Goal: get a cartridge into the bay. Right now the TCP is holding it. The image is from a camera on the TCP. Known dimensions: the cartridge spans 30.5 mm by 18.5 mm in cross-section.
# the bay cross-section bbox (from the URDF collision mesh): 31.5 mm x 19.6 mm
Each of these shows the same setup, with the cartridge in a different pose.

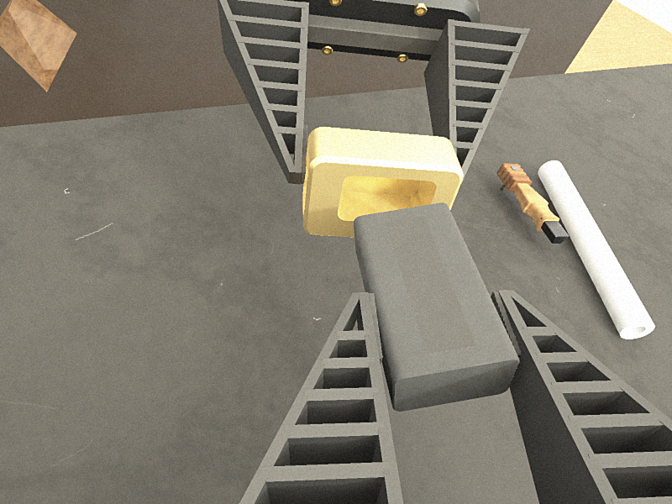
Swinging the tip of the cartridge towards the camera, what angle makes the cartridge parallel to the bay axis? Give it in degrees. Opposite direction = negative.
-1.9
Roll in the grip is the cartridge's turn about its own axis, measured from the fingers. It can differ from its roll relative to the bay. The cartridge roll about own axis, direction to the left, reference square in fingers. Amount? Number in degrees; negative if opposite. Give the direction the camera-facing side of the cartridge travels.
+7.1
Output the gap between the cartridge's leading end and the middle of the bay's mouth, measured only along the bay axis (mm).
12

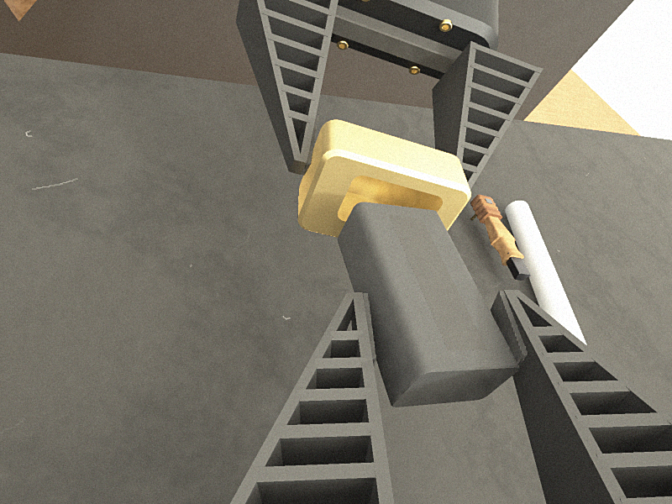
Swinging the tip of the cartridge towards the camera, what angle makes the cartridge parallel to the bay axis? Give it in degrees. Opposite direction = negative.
-6.7
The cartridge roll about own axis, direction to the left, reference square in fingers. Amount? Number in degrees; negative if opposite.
-18.8
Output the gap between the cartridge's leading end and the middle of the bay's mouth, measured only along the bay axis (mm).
7

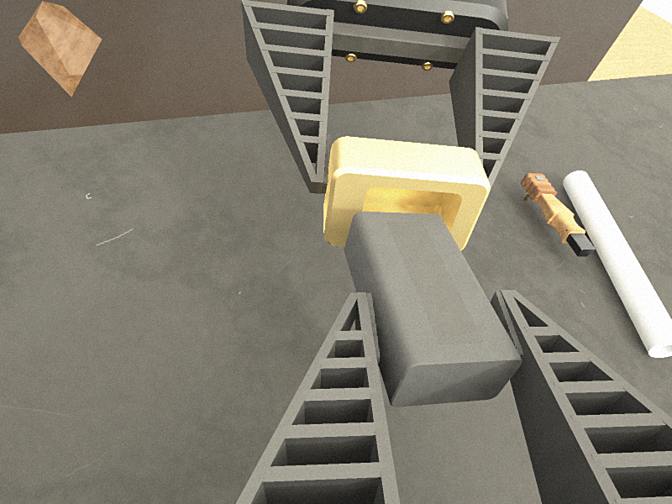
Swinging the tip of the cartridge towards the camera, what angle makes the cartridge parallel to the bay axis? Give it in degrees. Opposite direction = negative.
0.0
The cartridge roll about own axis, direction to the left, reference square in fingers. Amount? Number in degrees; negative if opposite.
-9.3
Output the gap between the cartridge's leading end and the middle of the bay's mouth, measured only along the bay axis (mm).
6
